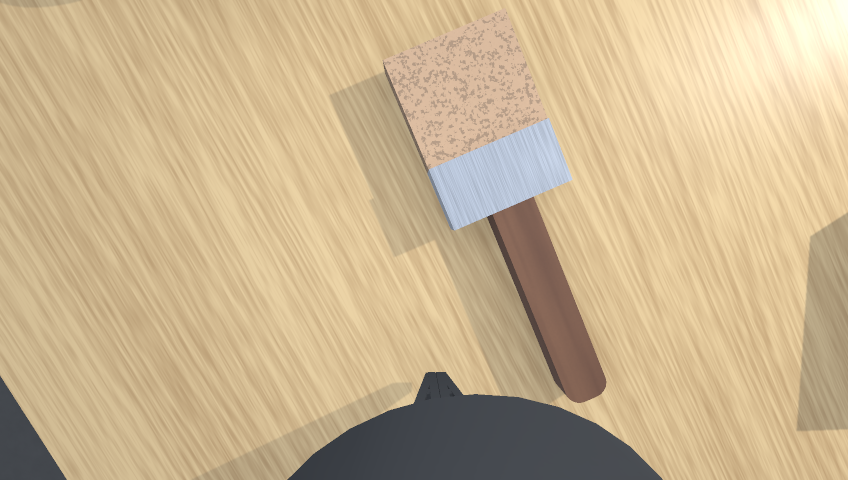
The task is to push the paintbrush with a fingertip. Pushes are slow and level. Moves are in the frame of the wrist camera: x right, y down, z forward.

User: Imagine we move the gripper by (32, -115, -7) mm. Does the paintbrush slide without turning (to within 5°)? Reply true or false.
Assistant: false

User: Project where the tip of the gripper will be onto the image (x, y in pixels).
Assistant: (515, 98)

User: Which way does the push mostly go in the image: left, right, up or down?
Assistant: up
